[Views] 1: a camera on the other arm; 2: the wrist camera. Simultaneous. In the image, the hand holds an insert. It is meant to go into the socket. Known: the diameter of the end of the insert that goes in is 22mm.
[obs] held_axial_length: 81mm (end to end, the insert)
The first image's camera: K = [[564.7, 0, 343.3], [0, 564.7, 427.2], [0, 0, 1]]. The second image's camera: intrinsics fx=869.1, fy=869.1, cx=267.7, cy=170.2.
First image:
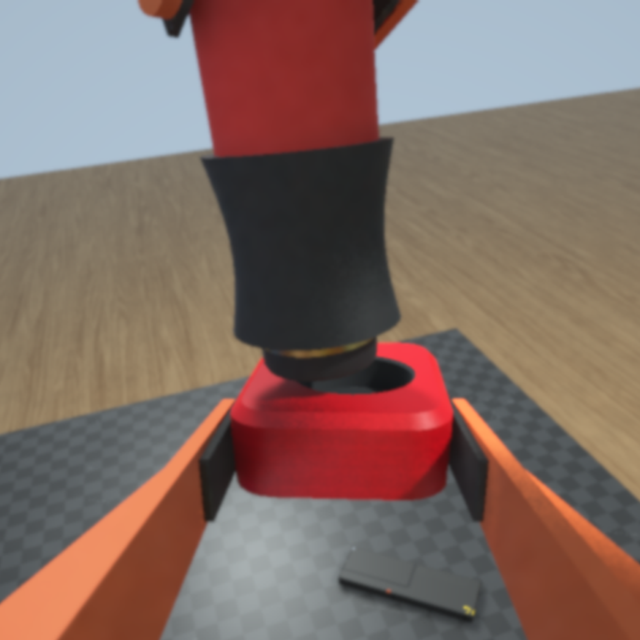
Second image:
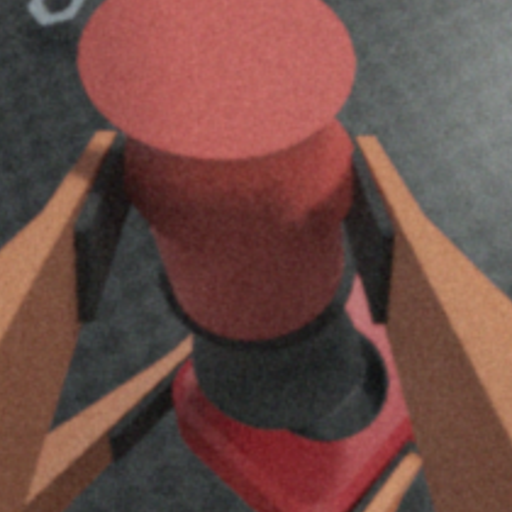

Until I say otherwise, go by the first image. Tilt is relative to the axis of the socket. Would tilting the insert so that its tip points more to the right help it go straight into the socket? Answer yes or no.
no

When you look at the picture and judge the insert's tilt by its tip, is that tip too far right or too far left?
The tip is too far right.

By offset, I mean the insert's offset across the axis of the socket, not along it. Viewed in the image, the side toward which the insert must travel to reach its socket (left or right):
Right

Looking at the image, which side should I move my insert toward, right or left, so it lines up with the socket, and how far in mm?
Right, 6.5 mm

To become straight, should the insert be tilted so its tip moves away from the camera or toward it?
It should be tilted so its tip moves toward the camera.

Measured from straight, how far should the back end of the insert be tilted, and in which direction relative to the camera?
4°, away from the camera

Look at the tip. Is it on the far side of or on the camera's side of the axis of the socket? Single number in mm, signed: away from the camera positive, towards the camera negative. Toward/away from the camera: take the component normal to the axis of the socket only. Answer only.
-5.5

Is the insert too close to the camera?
Yes.

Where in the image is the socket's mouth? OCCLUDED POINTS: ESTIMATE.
(354, 372)

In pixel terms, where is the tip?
(321, 358)

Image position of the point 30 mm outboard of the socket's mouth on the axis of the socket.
(354, 216)

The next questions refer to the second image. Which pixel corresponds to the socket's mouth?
(323, 377)

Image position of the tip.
(278, 366)

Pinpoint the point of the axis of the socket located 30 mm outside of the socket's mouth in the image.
(334, 296)

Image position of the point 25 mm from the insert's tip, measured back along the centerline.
(264, 299)

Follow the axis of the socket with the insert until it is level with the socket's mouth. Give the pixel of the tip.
(278, 378)

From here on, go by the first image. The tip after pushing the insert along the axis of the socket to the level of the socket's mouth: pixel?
(321, 382)

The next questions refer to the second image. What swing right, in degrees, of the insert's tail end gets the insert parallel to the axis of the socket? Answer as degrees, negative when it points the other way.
+6

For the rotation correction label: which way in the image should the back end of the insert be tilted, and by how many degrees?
Right, 6°

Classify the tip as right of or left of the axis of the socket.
left

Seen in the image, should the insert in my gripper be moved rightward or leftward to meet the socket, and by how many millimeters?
Rightward, 8.5 mm
